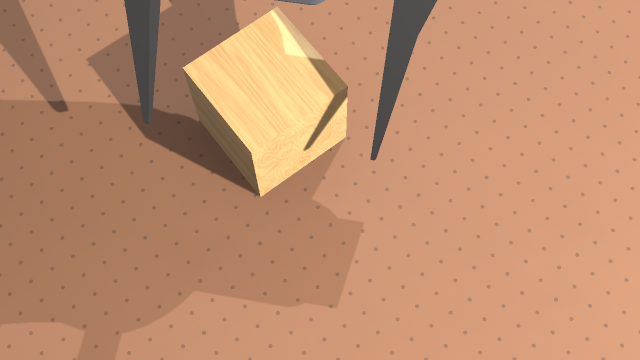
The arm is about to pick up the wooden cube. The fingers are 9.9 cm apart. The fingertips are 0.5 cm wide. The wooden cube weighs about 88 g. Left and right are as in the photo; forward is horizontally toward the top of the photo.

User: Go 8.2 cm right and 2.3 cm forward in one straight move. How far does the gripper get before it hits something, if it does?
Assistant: About 2.1 cm
